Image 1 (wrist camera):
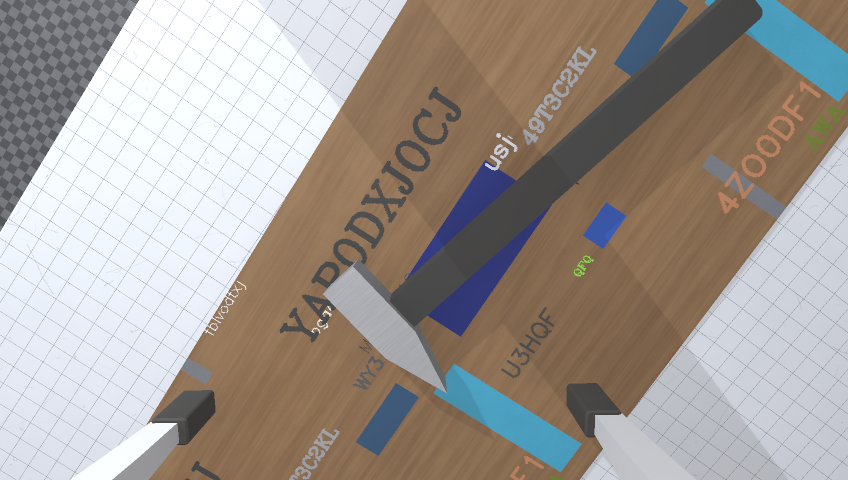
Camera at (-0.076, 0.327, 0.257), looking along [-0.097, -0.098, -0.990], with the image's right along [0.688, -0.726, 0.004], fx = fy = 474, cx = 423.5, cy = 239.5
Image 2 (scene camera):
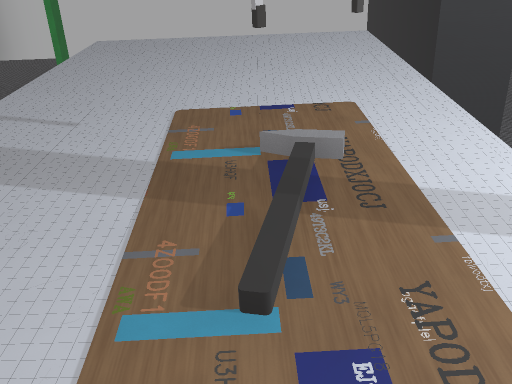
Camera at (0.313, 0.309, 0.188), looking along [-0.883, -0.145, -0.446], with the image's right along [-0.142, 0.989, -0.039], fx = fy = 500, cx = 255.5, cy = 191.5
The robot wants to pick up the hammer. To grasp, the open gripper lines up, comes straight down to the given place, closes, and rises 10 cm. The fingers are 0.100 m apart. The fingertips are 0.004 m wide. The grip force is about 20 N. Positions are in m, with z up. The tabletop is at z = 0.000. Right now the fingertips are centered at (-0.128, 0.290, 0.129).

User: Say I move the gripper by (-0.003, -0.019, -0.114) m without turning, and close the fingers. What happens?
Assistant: It's held firmly, and lifts cleanly.

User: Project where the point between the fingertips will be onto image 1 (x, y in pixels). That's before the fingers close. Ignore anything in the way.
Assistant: (426, 324)

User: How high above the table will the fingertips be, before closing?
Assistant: 0.015 m

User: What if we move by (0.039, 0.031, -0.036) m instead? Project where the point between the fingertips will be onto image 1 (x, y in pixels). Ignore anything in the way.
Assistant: (408, 214)

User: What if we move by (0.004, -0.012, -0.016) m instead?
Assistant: (429, 390)
